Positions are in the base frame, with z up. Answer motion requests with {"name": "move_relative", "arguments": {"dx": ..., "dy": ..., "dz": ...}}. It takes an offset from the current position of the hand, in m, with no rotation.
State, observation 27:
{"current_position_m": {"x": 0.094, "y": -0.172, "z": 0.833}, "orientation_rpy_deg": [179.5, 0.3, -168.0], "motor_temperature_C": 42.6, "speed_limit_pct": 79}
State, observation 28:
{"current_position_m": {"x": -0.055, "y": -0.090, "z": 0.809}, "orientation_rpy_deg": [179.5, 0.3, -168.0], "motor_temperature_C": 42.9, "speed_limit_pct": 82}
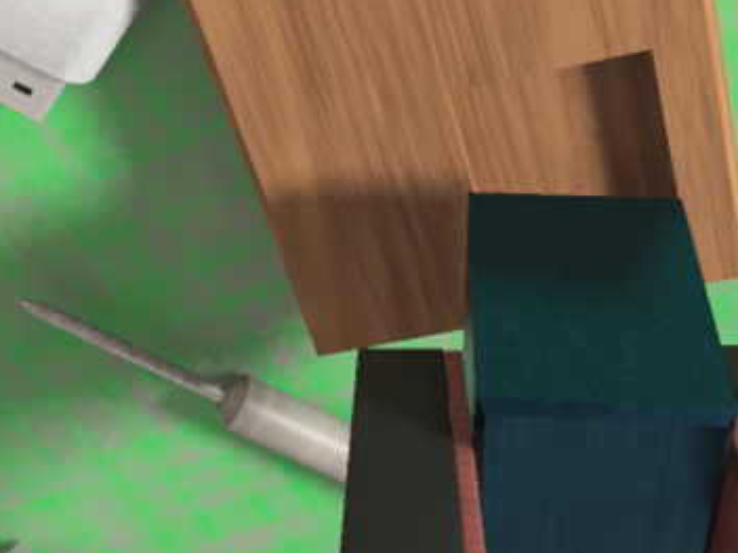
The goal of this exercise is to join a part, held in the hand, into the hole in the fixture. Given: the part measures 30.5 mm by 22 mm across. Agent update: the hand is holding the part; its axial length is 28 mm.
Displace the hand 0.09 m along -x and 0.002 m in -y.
{"name": "move_relative", "arguments": {"dx": -0.090, "dy": -0.002, "dz": 0.000}}
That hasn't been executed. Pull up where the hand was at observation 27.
{"x": 0.094, "y": -0.172, "z": 0.833}
